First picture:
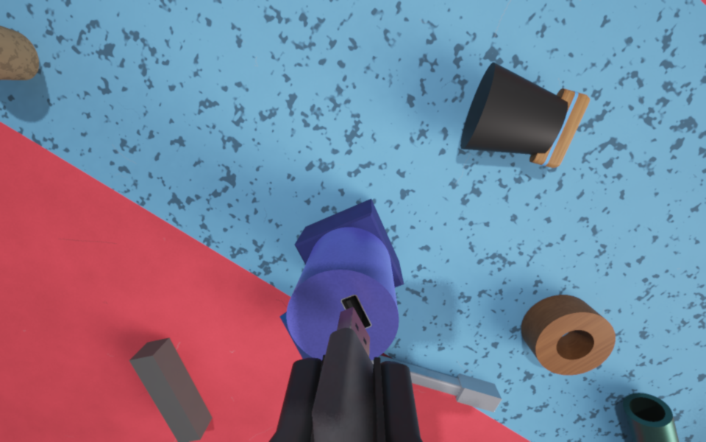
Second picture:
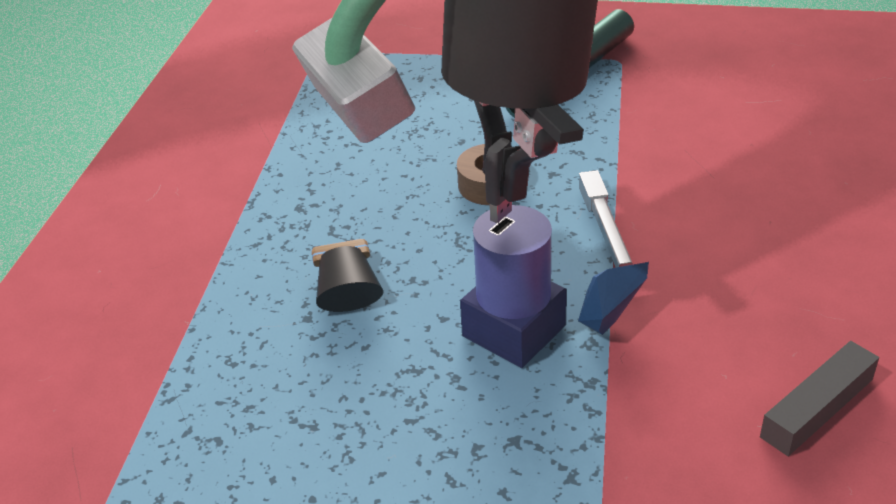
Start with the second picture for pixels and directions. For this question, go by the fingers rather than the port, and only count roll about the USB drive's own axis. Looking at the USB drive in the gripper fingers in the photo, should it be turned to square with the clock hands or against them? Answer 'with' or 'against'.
with
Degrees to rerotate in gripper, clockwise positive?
+28°
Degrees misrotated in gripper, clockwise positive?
-28°
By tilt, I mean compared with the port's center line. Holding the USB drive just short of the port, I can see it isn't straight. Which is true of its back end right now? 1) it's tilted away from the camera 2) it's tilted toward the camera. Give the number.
2
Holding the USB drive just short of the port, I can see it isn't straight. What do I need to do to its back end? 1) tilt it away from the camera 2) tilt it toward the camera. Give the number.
1
